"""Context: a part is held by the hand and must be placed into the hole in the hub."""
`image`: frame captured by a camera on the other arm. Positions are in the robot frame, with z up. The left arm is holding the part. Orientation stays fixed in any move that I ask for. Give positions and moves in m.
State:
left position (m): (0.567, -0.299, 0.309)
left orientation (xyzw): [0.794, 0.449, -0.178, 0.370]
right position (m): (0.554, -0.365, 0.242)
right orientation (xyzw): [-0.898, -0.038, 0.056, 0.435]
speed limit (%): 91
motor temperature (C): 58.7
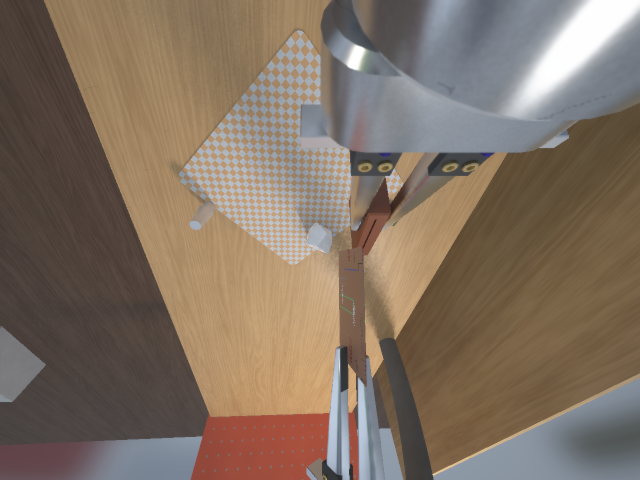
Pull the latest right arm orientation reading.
[-0.898, -0.038, 0.056, 0.435]

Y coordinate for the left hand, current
-0.299 m
